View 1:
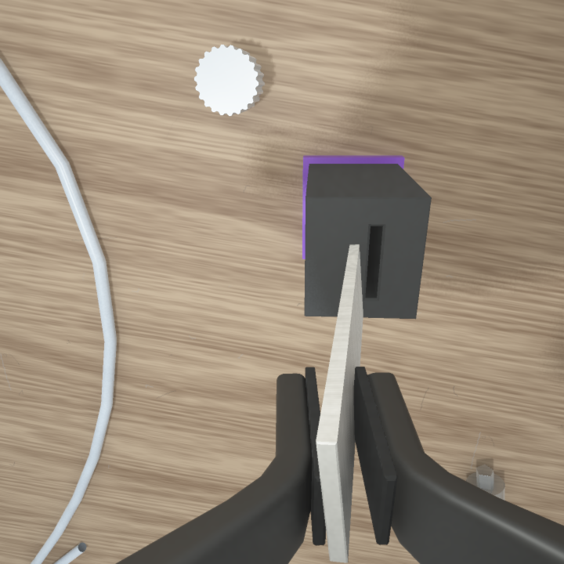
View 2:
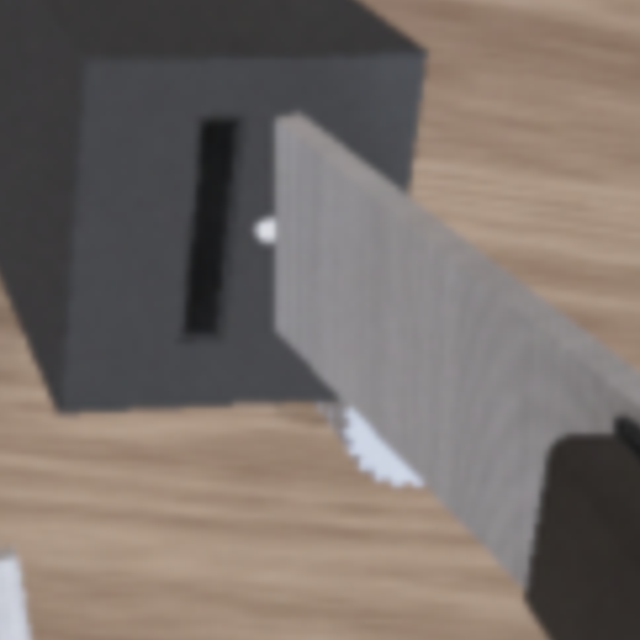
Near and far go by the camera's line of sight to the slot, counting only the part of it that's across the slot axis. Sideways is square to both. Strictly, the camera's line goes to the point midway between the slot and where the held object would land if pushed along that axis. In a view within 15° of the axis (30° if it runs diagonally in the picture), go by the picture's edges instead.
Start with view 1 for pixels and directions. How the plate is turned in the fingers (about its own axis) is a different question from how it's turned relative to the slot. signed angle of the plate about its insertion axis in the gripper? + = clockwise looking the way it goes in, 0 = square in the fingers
-6°
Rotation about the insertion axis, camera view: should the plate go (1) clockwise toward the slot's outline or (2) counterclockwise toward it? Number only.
1
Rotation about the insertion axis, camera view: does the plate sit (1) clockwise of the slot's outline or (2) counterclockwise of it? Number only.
2
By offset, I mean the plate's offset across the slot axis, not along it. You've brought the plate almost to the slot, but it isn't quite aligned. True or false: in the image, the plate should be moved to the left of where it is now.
False
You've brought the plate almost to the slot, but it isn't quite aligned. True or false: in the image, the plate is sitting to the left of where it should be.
True
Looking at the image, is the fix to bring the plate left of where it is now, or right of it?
The fix is to bring it right.
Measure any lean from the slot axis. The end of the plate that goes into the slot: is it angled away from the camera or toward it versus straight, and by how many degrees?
Away from the camera, 2°
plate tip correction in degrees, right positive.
-7
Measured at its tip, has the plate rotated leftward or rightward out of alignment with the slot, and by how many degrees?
Rightward, 7°
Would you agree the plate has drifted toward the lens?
No
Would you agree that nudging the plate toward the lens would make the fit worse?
No
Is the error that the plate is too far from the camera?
Yes
